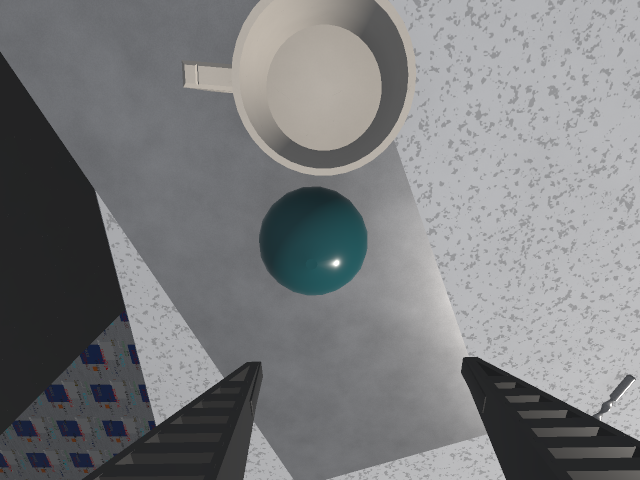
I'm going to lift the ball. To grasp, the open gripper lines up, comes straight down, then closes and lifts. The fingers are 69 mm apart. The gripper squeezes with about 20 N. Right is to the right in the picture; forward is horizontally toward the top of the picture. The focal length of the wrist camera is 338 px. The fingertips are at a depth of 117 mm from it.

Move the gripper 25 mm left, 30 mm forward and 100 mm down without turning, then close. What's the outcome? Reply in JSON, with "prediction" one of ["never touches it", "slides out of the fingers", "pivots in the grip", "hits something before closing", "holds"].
{"prediction": "slides out of the fingers"}
